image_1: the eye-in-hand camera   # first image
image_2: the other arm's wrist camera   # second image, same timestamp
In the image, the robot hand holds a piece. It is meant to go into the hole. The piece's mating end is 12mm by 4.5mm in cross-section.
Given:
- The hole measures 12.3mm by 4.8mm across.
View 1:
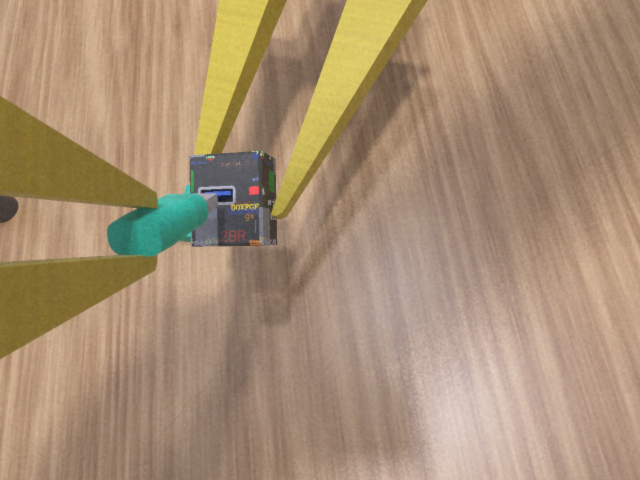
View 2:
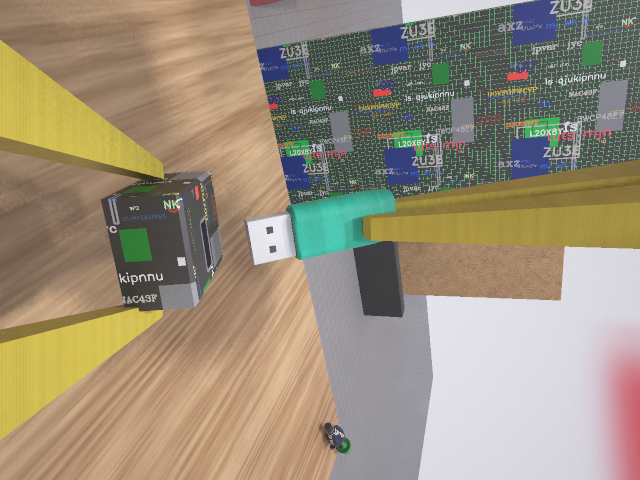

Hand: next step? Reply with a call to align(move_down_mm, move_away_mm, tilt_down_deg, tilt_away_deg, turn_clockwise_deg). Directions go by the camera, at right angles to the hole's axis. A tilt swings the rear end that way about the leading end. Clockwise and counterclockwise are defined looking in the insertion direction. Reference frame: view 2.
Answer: align(-0.2, -2.4, 8, -16, -2)
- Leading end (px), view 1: [200, 199]
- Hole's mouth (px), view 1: [216, 195]
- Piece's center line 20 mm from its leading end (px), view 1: [173, 215]
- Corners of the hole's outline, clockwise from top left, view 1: [200, 189], [232, 188], [233, 201], [200, 203]
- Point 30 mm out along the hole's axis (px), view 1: [172, 186]
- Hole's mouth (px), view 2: [206, 244]
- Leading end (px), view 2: [248, 242]
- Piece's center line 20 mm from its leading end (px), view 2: [319, 227]
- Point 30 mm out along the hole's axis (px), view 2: [321, 236]
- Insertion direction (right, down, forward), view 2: [-1.00, 0.07, 0.00]
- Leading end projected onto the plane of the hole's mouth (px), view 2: [208, 244]
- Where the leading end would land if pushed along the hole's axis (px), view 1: [214, 202]

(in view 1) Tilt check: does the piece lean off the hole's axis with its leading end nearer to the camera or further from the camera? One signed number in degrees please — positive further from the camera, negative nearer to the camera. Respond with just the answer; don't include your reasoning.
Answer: +6.4

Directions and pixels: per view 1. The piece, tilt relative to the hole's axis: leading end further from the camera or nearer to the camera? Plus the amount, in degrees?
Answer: 6.4 degrees further
